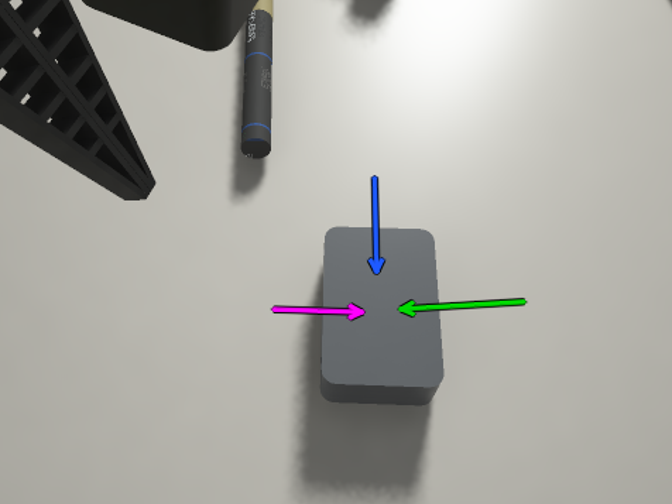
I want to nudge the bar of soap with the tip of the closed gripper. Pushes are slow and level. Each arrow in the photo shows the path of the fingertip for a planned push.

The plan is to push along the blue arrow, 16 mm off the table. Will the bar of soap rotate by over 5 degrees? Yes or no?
No

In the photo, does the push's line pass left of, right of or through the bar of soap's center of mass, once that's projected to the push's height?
Through it

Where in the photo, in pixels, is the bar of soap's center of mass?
[378, 313]

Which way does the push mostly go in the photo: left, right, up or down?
down

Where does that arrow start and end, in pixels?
From [374, 178] to [376, 271]
